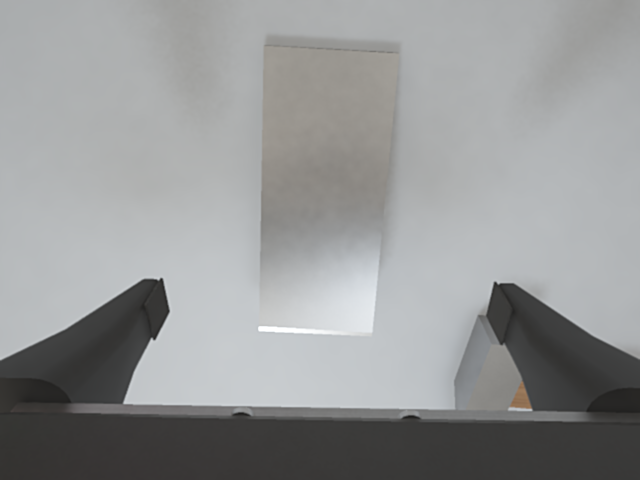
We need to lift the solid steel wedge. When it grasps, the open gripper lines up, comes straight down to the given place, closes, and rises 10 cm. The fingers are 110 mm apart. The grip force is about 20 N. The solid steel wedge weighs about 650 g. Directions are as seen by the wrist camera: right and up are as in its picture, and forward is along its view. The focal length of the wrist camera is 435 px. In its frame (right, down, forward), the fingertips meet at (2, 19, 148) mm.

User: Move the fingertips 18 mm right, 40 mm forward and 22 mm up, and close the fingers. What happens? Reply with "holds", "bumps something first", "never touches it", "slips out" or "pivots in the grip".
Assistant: holds

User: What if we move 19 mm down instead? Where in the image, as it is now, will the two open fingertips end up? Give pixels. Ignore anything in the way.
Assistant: (166, 349) and (489, 354)

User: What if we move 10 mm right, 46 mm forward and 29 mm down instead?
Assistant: (224, 347) and (471, 350)

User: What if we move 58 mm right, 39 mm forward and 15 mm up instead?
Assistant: (332, 249) and (589, 251)

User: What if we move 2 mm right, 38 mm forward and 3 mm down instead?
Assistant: (202, 290) and (459, 294)

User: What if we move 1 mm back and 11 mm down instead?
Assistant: (166, 327) and (490, 331)

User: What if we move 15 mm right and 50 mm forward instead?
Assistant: (237, 281) and (478, 283)

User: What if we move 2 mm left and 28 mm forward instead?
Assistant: (184, 286) and (456, 289)
